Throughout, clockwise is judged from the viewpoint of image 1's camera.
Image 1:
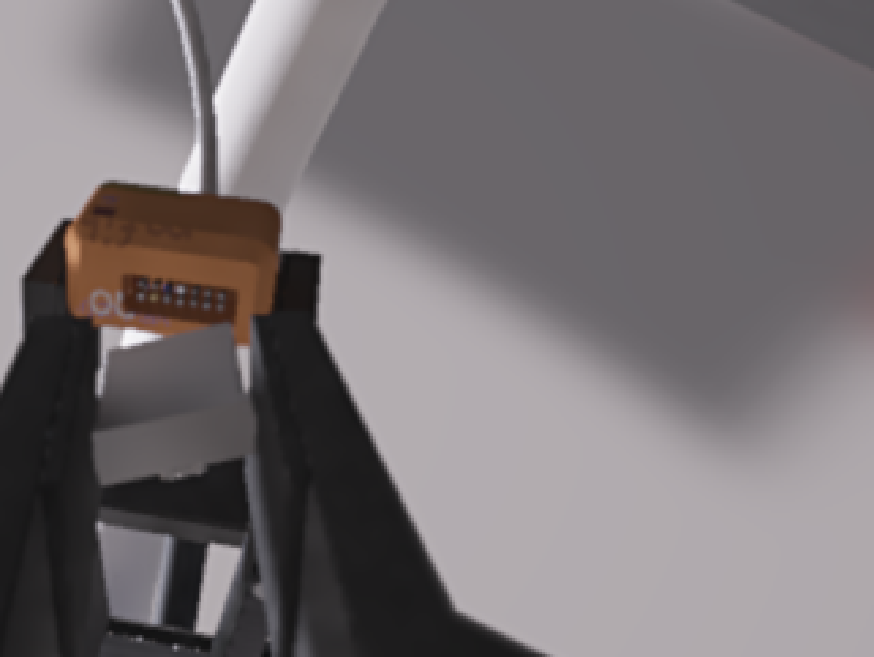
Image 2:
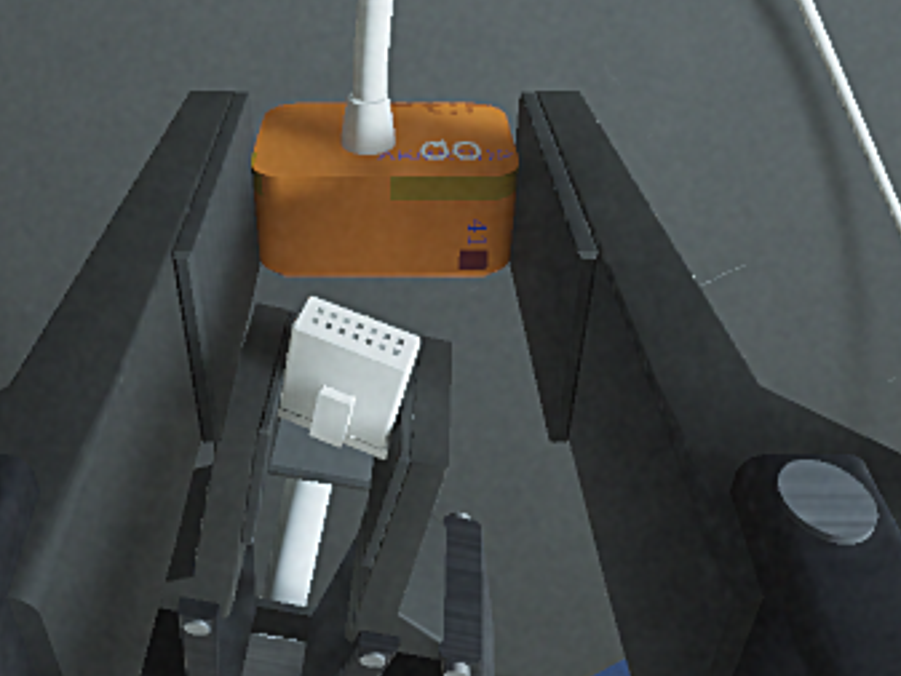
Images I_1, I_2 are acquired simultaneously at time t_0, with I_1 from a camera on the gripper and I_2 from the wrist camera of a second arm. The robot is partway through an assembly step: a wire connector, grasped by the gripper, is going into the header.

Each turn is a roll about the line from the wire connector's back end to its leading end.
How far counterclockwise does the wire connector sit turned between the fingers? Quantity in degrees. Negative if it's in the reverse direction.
13

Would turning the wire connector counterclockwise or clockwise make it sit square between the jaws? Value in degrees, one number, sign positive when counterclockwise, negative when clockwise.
-13
